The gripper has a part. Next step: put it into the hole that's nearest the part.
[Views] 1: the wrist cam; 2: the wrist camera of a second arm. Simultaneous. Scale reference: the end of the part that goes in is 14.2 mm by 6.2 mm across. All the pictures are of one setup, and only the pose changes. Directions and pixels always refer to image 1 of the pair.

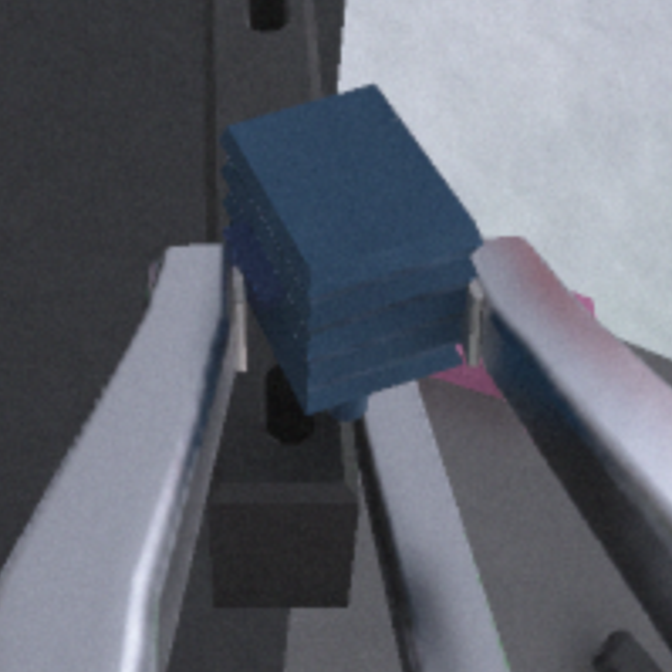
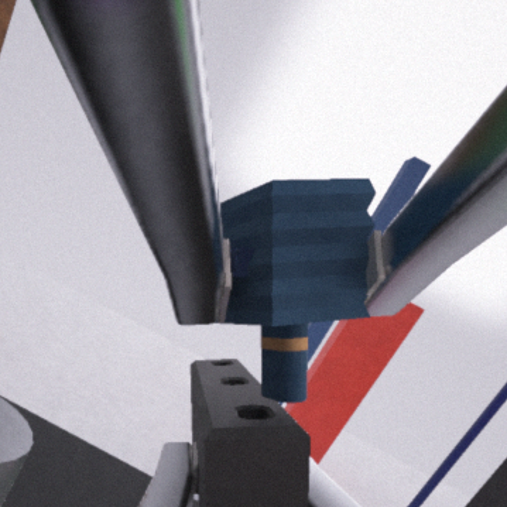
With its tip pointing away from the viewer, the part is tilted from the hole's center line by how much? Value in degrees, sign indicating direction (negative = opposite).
0
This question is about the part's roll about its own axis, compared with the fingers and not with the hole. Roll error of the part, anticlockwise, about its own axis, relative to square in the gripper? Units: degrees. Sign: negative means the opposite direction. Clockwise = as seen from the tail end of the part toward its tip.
20
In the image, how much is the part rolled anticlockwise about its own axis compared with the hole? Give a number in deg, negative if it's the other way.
20
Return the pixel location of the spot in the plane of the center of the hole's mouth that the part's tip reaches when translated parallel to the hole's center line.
(334, 397)

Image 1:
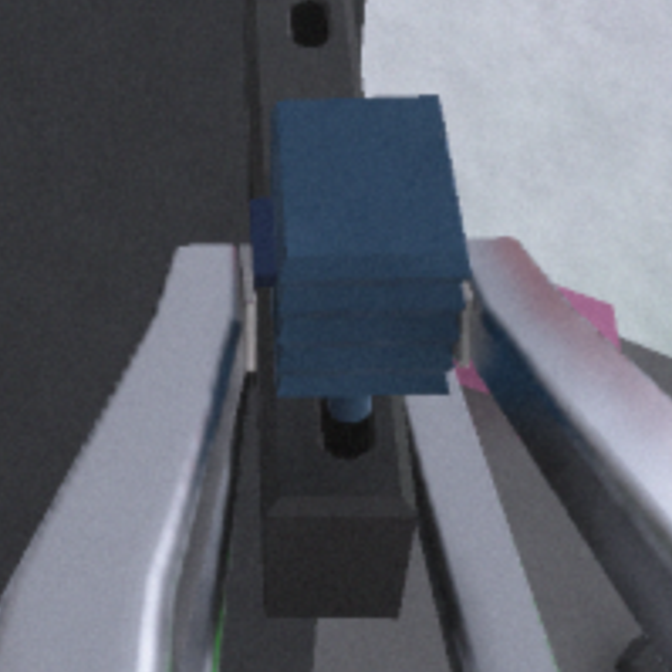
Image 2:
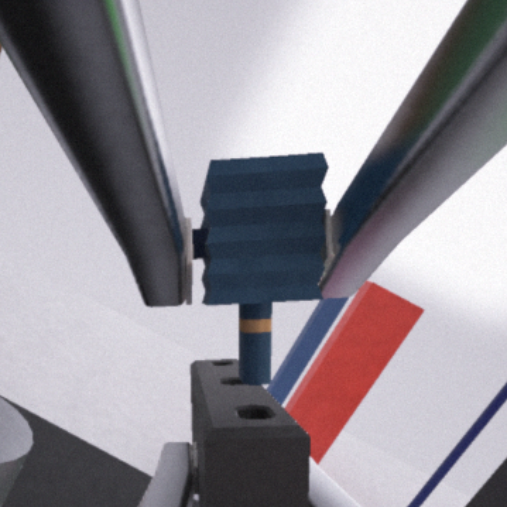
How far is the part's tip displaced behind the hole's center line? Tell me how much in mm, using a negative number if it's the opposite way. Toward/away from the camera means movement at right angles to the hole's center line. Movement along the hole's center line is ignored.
0.0
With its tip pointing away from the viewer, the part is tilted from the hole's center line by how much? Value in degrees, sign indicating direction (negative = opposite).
0
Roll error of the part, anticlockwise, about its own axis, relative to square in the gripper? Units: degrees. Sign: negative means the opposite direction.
0
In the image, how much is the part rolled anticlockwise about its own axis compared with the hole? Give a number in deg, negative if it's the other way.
0
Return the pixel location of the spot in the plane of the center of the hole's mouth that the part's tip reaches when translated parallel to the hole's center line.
(344, 413)

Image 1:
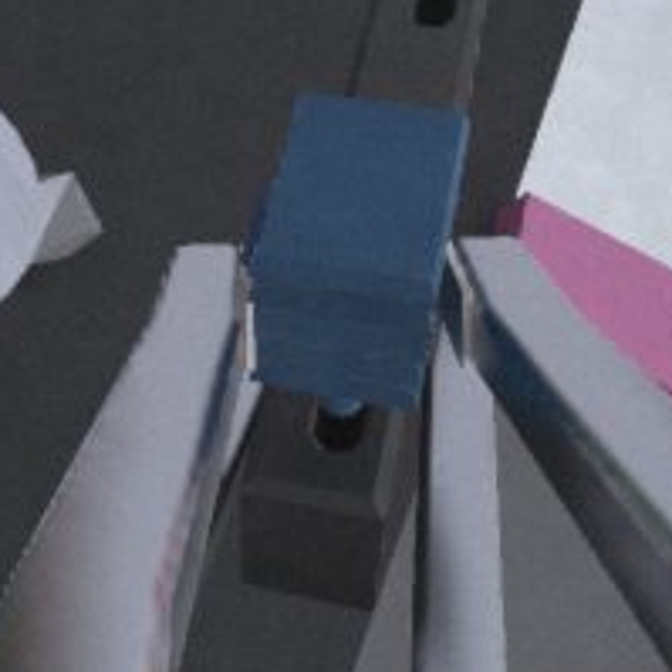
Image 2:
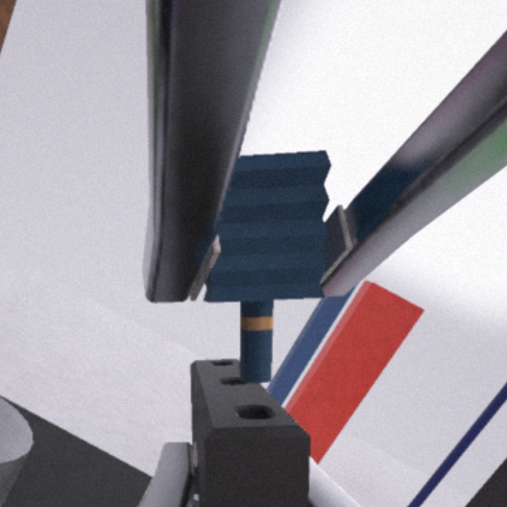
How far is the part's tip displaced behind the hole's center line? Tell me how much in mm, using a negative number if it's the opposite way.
0.2
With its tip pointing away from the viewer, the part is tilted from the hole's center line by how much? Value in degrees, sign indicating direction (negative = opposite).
0
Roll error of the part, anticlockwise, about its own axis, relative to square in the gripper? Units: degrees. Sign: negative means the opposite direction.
-15
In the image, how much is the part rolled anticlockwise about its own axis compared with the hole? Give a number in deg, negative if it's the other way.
0
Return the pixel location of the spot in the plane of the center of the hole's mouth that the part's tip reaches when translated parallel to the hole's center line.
(343, 406)

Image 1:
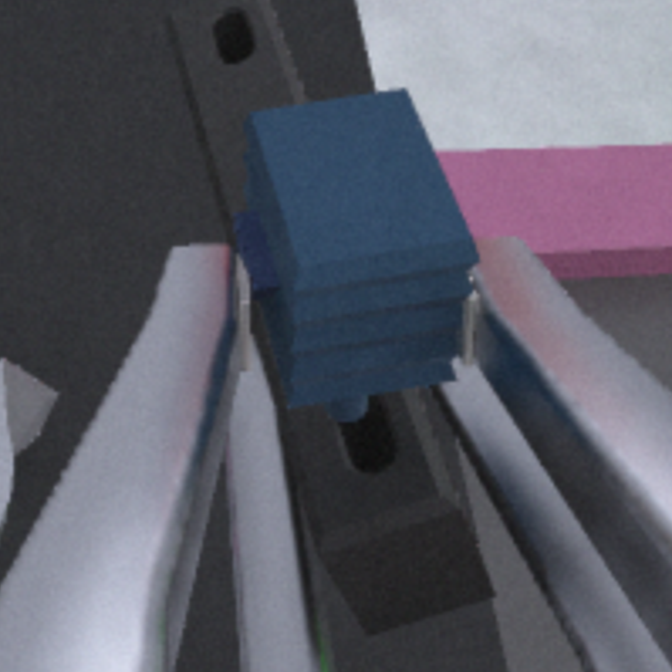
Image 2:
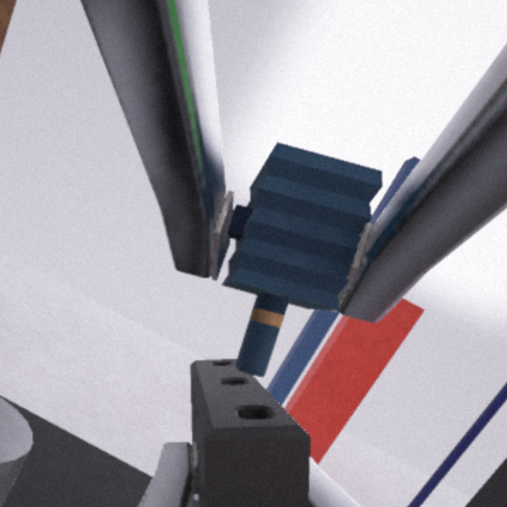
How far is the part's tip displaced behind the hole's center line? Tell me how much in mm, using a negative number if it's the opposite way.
2.8
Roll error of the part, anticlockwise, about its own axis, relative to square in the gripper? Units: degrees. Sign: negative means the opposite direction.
10
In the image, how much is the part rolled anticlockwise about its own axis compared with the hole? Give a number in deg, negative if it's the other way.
-1
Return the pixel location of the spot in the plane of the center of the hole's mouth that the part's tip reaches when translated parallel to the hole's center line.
(353, 415)

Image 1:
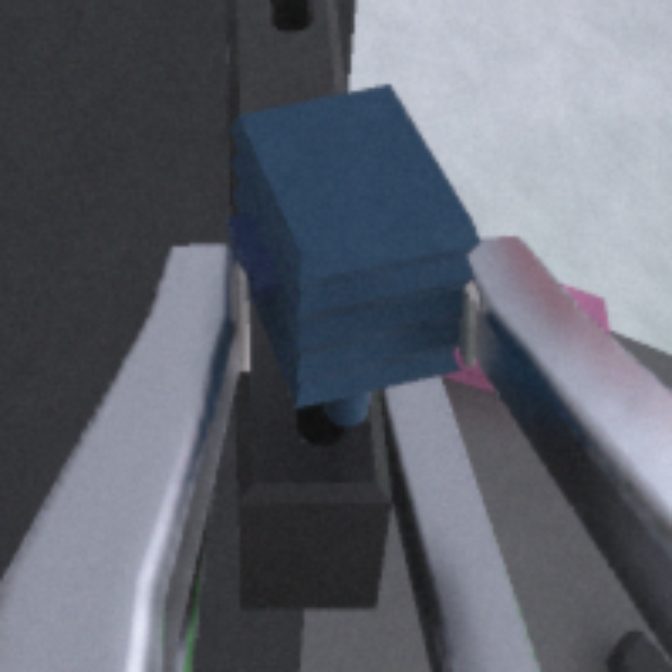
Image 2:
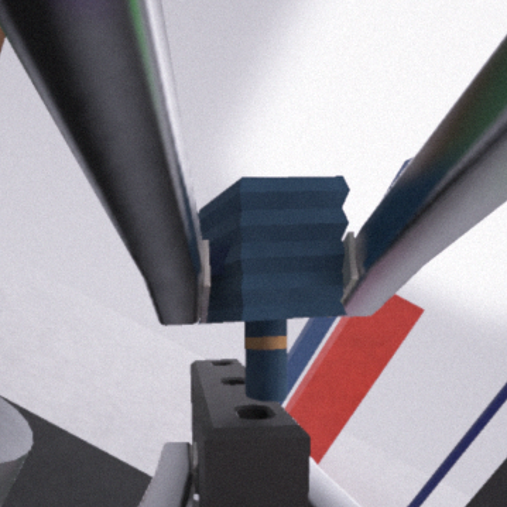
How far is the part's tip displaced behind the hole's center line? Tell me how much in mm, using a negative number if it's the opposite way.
-0.5
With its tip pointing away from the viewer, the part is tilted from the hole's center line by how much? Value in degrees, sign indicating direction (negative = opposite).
-3
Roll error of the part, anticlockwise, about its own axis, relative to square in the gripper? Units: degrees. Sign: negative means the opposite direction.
14
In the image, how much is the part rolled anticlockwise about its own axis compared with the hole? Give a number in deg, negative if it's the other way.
14
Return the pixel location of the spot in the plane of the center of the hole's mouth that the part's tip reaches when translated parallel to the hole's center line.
(336, 404)
